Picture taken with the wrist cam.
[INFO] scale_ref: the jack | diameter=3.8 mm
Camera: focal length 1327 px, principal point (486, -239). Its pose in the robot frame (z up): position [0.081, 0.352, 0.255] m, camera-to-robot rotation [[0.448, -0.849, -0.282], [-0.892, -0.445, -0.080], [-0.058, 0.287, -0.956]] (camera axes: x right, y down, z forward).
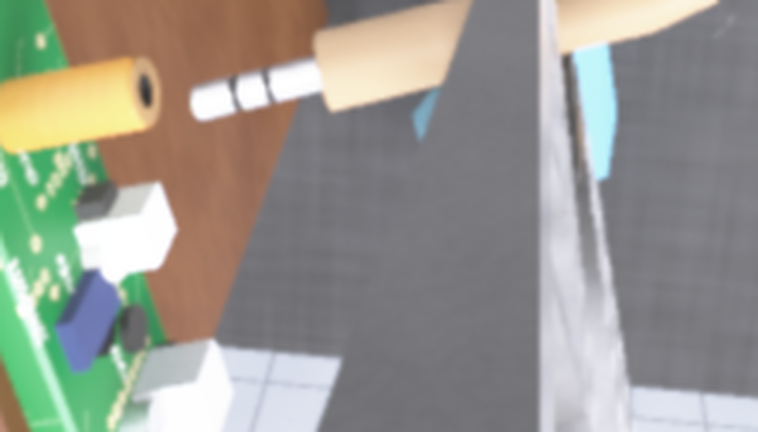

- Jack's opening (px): (145, 90)
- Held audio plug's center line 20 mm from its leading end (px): (381, 57)
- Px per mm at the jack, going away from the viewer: 3.9
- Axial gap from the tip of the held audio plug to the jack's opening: 5 mm
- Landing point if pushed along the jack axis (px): (144, 112)
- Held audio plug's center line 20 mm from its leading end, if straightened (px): (379, 68)
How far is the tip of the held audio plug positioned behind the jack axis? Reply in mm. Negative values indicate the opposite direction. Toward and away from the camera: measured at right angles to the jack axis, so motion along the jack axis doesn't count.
-1
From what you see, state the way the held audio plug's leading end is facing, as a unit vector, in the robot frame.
[-0.64, 0.76, 0.13]
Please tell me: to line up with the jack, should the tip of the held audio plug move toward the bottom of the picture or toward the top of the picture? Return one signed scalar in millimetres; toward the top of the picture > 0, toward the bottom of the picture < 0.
2
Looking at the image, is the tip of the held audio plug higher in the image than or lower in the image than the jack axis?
Lower
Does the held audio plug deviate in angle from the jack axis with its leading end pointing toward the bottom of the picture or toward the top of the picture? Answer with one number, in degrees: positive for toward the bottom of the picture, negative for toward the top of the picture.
3
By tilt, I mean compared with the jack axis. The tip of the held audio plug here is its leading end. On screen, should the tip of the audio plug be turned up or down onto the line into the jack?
up
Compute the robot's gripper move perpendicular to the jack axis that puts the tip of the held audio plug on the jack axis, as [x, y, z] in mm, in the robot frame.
[1.2, 1.0, -1.7]
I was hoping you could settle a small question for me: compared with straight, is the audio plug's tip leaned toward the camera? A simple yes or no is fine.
Yes
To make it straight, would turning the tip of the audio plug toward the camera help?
No
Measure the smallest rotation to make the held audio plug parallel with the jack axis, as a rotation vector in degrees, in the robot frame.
[-6, -5, 0]
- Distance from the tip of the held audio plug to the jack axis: 2 mm
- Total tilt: 7 degrees
